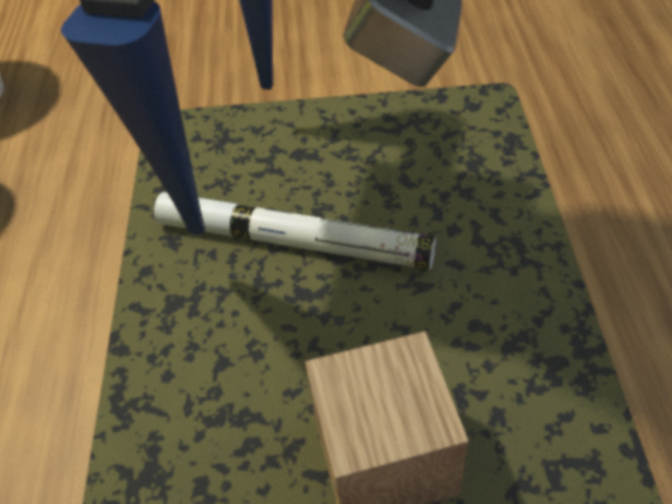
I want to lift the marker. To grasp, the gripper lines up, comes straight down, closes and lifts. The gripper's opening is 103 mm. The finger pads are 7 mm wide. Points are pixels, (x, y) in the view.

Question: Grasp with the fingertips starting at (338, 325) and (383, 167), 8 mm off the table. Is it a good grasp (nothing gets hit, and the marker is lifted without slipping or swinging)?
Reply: Yes
